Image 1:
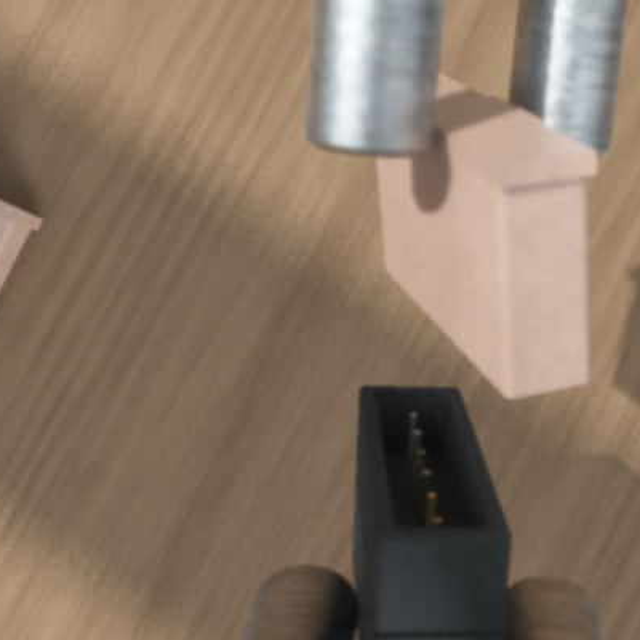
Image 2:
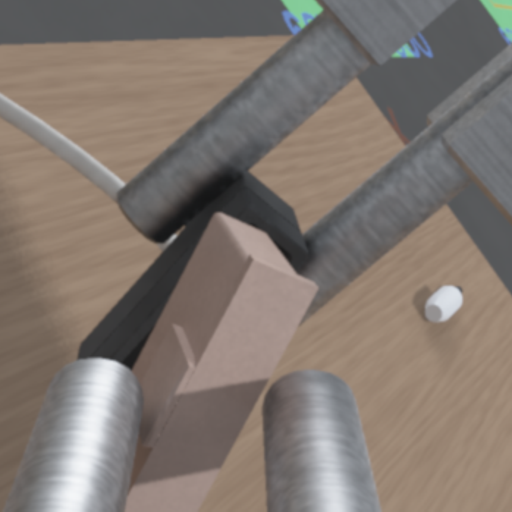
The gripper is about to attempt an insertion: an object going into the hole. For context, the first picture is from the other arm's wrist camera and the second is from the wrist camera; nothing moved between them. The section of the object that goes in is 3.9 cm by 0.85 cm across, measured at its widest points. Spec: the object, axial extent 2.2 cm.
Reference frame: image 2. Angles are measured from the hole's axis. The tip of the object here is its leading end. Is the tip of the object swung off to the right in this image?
No.
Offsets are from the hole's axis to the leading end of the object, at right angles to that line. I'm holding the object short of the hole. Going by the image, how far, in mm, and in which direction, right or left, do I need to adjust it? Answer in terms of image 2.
1.3 mm, right
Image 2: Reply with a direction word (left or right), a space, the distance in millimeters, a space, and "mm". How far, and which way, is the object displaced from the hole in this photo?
left 1.3 mm
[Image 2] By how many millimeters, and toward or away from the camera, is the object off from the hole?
5.0 mm toward the camera.
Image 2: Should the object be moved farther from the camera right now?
Yes
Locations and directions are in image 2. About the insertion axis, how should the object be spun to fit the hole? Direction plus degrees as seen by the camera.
CW 13°
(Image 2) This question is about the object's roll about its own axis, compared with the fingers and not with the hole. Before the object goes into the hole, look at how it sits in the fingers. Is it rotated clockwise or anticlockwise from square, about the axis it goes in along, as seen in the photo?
It's rotated clockwise from square.
